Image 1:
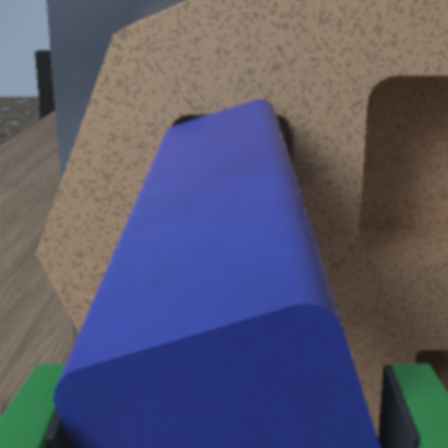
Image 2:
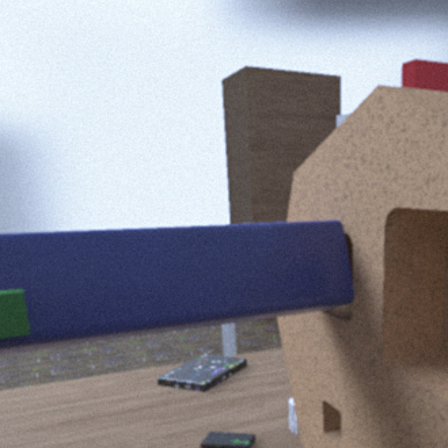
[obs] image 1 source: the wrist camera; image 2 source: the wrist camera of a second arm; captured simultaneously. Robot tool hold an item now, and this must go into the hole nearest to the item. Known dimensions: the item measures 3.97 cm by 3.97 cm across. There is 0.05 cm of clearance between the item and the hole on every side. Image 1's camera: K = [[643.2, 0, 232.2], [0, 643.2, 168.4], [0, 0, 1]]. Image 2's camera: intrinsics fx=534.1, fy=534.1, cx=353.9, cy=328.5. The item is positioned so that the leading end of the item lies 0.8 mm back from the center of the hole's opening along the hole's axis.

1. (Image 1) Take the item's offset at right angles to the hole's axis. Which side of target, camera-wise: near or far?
Near.
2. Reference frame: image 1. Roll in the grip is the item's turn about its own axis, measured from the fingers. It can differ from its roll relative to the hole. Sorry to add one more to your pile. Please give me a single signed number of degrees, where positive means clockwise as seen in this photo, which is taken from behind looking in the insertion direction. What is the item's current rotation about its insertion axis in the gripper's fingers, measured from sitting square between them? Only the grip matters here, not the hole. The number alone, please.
-18.4
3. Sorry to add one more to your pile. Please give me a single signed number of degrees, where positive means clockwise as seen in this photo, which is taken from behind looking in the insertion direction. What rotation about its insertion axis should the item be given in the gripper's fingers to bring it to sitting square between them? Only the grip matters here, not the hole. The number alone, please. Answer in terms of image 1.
18.4
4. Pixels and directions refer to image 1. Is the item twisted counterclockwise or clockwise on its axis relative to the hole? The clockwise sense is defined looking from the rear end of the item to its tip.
counterclockwise
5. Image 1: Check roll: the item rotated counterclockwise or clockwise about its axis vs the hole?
counterclockwise
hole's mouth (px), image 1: (232, 174)
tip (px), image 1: (232, 166)
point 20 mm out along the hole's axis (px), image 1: (232, 192)
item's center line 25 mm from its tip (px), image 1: (232, 189)
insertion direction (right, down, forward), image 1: [0.00, -0.29, 0.96]
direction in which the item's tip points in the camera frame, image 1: [0.00, -0.29, 0.96]
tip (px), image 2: (329, 267)
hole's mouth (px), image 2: (330, 274)
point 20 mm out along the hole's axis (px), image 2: (293, 277)
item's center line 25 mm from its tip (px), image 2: (282, 272)
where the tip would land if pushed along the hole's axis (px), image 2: (330, 267)
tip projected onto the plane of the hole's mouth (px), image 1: (232, 165)
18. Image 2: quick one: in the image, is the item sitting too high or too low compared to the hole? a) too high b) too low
a
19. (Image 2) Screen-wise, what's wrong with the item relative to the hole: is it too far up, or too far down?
It's too far up on the screen.
